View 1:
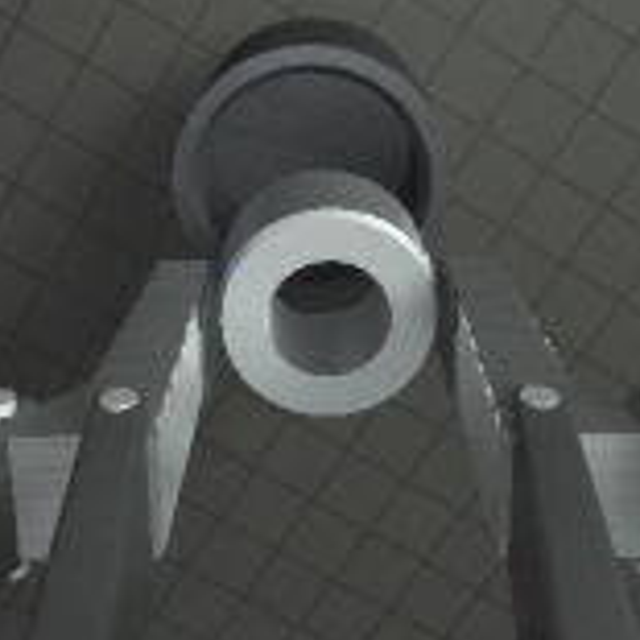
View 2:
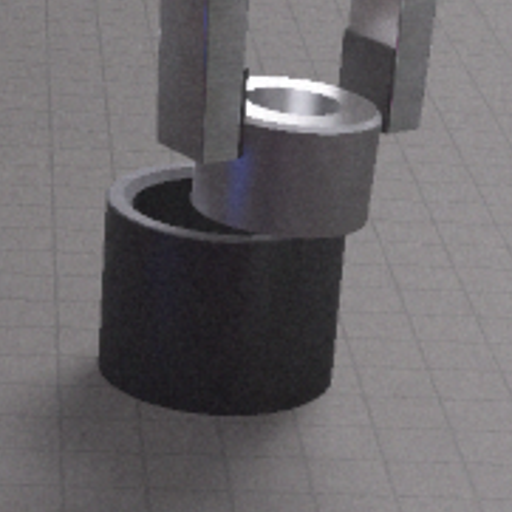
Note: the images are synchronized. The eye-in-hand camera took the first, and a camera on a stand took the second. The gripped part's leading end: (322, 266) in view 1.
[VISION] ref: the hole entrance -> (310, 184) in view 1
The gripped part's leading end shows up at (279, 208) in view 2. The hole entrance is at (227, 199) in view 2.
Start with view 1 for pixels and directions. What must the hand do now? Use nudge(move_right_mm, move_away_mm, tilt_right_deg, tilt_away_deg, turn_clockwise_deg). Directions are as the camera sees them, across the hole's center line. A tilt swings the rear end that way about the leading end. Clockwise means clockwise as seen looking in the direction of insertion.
nudge(-2.7, -15.9, -3, -1, 0)
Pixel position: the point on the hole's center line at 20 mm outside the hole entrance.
(309, 216)
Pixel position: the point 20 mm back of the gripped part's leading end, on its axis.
(328, 309)
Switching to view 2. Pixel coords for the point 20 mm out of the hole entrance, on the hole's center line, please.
(233, 113)
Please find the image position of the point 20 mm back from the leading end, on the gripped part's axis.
(290, 120)
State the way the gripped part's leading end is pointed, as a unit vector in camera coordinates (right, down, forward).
[-0.11, 0.89, 0.44]
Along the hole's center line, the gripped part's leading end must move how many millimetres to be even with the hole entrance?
3 mm
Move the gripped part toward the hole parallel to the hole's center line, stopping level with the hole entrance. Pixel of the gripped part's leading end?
(278, 220)
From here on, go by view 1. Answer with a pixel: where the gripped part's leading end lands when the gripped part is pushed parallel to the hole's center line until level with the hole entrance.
(322, 261)
